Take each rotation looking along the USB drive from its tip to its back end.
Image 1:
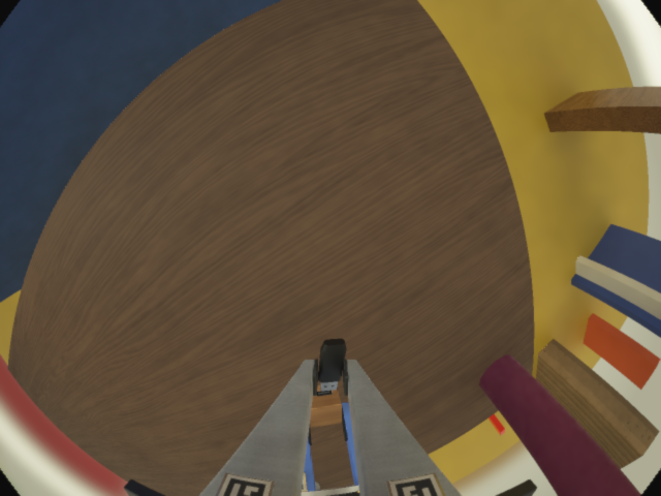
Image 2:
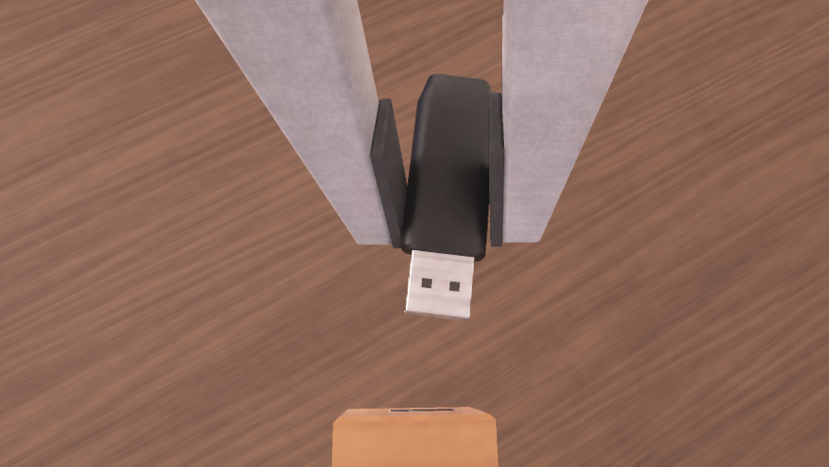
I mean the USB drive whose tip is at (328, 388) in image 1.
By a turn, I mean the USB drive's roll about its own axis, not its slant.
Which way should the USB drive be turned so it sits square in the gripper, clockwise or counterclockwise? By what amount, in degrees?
Counterclockwise, 11 degrees

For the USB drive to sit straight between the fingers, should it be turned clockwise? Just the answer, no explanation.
No

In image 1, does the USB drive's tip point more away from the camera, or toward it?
Away
